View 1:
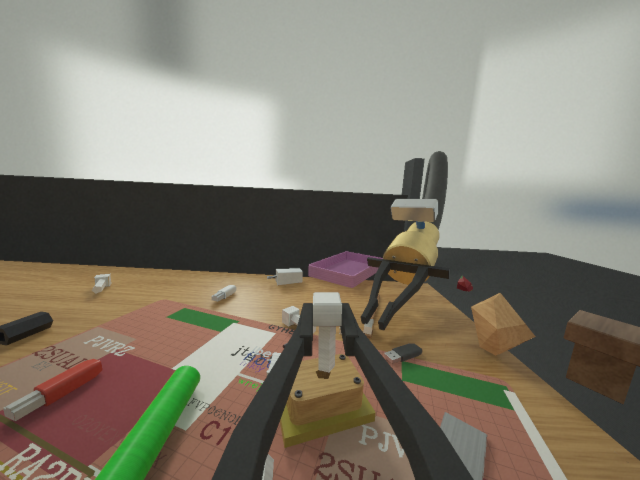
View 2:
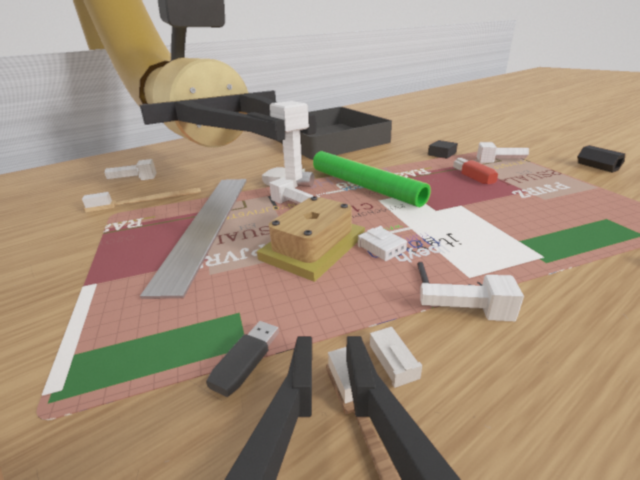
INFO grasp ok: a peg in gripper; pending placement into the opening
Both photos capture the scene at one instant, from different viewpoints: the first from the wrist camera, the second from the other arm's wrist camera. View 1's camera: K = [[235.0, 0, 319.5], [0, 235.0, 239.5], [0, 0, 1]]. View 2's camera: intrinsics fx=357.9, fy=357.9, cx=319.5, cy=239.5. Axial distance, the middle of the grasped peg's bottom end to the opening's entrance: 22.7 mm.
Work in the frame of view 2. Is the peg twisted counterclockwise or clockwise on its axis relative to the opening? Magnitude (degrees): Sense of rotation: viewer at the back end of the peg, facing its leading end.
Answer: Clockwise, 18°

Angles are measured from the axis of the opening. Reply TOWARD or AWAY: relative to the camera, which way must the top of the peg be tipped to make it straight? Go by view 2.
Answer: TOWARD

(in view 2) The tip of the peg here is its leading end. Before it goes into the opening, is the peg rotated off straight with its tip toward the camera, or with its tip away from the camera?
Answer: It's rotated with its tip toward the camera.

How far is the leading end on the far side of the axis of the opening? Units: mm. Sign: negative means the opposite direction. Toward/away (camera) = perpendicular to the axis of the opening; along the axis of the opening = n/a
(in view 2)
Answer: +16.5

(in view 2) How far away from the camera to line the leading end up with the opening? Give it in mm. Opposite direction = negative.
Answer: -16.5
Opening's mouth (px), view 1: (323, 373)
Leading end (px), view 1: (325, 365)
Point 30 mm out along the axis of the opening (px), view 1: (325, 338)
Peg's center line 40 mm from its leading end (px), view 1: (326, 311)
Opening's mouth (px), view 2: (311, 215)
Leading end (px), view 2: (293, 177)
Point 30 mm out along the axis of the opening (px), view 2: (308, 175)
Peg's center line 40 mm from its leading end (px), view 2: (289, 119)
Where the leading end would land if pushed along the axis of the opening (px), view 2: (295, 206)
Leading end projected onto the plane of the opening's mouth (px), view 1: (324, 394)
